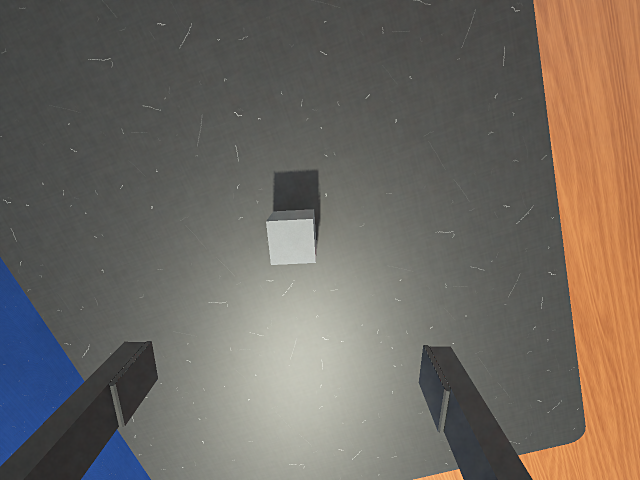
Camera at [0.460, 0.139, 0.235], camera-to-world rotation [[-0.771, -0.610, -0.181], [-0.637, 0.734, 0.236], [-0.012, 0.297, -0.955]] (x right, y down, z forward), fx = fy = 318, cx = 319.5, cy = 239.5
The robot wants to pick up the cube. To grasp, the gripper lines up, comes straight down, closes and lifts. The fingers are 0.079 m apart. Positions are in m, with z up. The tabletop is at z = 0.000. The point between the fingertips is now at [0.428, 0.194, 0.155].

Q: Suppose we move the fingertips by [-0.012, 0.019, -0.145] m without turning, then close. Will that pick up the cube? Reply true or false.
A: false

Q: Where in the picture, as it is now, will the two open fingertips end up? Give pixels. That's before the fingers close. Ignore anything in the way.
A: [253, 258] and [358, 259]

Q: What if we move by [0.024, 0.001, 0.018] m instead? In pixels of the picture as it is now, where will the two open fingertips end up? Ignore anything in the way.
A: [22, 357] and [366, 362]

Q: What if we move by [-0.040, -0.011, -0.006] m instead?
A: [286, 390] and [525, 394]
